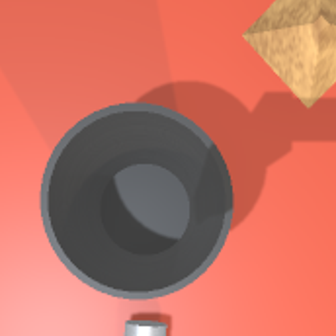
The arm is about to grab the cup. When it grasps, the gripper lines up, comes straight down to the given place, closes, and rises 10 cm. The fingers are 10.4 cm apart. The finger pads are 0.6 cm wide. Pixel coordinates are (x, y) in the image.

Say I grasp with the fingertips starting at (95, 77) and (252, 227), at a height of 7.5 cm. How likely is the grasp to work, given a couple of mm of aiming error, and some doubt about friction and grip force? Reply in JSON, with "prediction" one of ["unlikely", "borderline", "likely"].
{"prediction": "borderline"}
